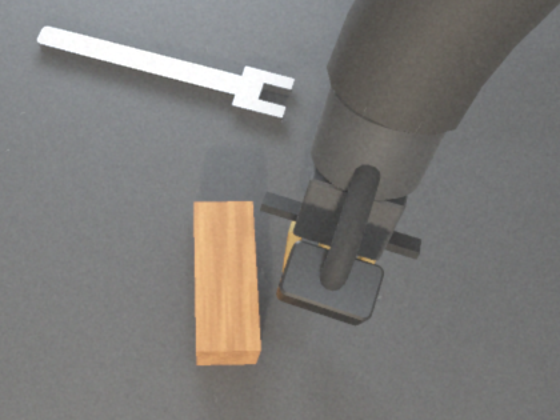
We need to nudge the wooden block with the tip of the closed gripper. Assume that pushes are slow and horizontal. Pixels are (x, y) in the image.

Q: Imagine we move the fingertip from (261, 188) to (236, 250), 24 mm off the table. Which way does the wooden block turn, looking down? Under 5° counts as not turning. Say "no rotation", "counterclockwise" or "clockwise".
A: no rotation
